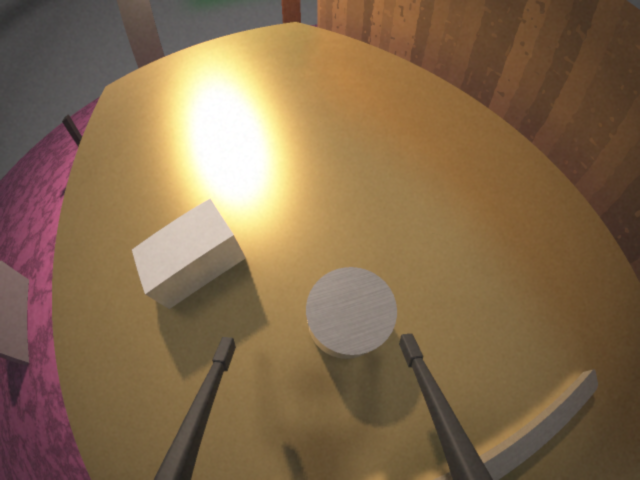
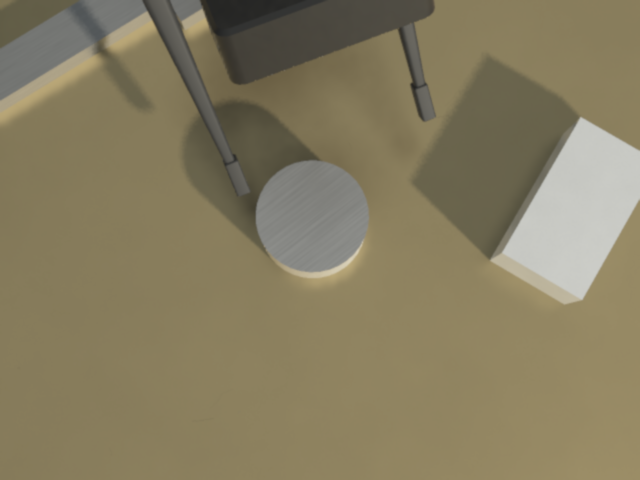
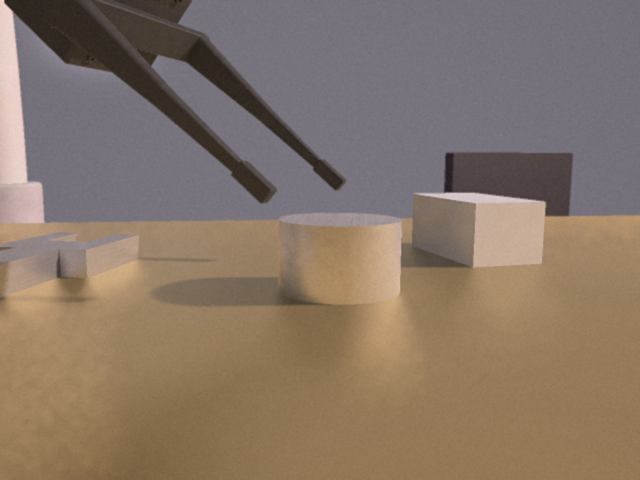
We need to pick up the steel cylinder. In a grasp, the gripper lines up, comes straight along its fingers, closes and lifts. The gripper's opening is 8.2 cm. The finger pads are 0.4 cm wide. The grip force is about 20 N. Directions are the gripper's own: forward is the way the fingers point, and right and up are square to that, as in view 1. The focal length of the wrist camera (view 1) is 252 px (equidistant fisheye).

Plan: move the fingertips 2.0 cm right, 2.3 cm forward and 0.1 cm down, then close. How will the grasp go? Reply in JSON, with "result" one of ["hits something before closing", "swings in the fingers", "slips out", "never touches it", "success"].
{"result": "success"}

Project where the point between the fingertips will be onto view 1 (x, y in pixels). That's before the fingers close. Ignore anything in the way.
[353, 318]

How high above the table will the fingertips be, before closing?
2.4 cm

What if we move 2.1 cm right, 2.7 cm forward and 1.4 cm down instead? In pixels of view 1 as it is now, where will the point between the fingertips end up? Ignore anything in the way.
[351, 330]

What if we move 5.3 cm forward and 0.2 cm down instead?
[316, 292]

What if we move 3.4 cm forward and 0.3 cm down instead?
[316, 310]
